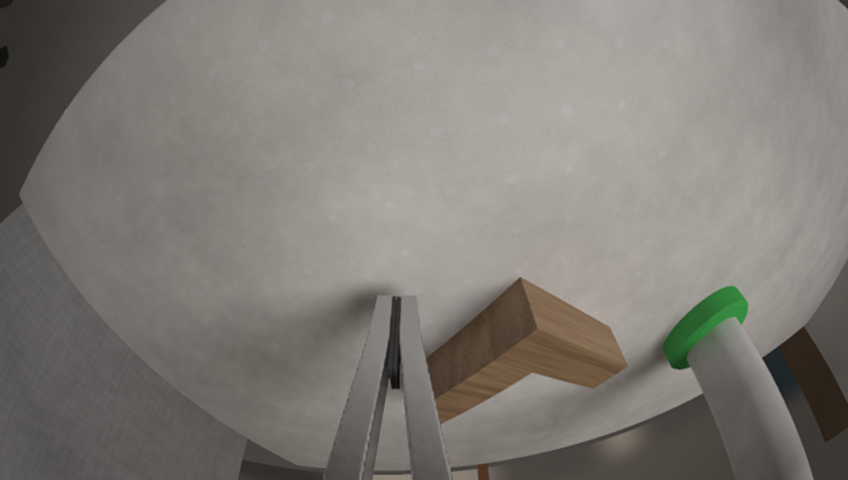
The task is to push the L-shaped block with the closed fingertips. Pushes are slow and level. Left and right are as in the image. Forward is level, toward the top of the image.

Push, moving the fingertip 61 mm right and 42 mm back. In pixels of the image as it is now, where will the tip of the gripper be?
[511, 353]

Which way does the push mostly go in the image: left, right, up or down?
right

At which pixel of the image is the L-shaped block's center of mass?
[515, 359]

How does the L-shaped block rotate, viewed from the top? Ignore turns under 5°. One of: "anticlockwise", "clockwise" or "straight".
straight
